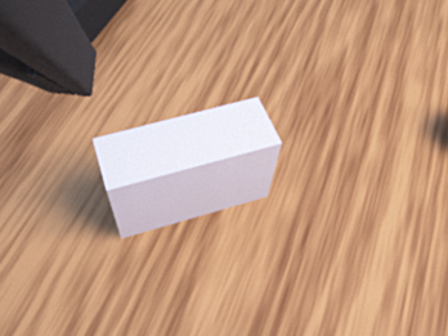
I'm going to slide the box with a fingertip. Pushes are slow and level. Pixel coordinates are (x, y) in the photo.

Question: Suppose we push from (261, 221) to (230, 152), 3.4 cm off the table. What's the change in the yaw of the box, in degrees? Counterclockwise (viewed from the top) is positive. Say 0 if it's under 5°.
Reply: 27

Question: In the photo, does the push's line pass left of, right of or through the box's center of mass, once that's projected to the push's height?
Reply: Right of it

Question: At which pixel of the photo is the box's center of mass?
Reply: (187, 170)

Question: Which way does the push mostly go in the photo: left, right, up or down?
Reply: up
